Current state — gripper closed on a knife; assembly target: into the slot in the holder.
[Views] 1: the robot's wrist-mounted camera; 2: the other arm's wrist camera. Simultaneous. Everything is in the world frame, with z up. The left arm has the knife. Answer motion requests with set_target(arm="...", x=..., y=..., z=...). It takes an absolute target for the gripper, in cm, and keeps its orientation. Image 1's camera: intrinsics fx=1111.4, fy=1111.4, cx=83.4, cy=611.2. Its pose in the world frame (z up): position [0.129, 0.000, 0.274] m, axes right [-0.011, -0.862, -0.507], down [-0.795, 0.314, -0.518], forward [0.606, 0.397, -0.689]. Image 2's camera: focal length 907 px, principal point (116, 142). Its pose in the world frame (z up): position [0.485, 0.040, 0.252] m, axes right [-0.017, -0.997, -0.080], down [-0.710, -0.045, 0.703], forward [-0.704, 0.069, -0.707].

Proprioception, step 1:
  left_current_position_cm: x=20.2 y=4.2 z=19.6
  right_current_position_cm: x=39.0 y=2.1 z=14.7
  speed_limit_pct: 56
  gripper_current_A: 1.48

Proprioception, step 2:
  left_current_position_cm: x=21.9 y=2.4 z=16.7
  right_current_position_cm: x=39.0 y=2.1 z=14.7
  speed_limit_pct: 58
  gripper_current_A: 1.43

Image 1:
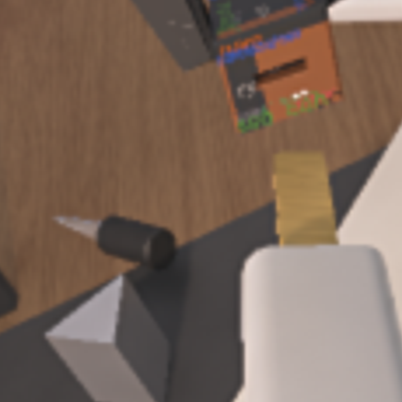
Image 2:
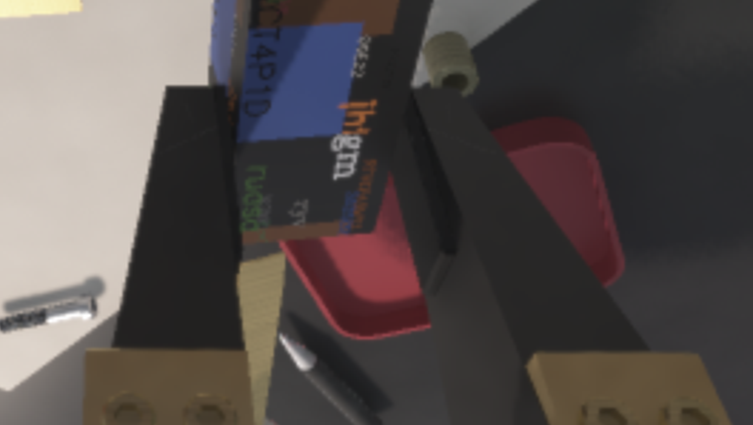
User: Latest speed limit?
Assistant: 58%
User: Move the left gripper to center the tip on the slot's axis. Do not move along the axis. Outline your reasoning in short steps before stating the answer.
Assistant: Now at x=21.9 y=2.4 z=16.7
Move by x=0.0 y=-0.1 z=0.7
x: 21.9 + 0.0 = 21.9
y: 2.4 - 0.1 = 2.3
z: 16.7 + 0.7 = 17.4
So: set_target(arm="left", x=21.9, y=2.3, z=17.4)
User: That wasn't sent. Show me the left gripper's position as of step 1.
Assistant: x=20.2 y=4.2 z=19.6
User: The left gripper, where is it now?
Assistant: x=21.9 y=2.4 z=16.7
